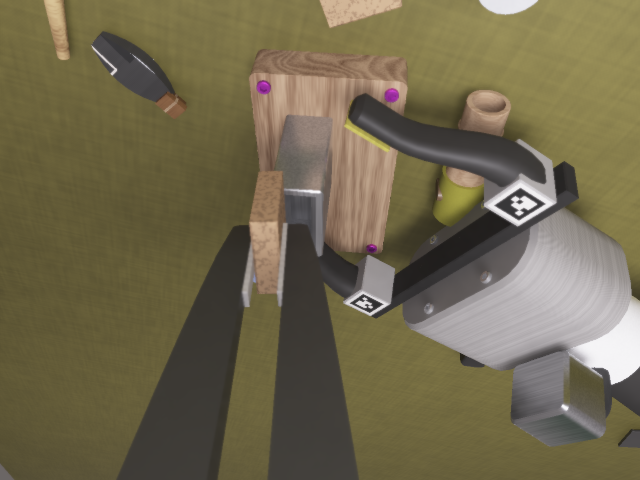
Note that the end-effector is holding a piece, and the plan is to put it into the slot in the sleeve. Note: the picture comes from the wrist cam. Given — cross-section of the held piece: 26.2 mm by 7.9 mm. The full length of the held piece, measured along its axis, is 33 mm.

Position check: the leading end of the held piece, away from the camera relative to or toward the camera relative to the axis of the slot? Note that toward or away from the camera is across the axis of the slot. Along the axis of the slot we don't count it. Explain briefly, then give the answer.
Leading end at (273, 204), slot at (297, 225)
Gap along the axis ≈ 4.5 mm
Pushed straight in, it lands at (275, 194)
Its miss has a component of 25.6 px toward the camera
Scale that way ≈ 1.82 px/mm
Offset = 25.6 / 1.82 = 14.1 mm
=> toward

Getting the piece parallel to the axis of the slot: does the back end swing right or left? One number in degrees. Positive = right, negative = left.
-3

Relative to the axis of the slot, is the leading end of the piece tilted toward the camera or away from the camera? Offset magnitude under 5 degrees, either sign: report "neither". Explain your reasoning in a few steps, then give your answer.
If it were straight, the piece would be seen about 48° from end-on
It's seen about 30° from end-on
Its back end leans 48 - 30 = 18° toward the camera, so its leading end points away from the camera
=> away
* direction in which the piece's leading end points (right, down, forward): [-0.01, -0.56, 0.83]
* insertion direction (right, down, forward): [0.10, -0.78, 0.62]
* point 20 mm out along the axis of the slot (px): (290, 268)
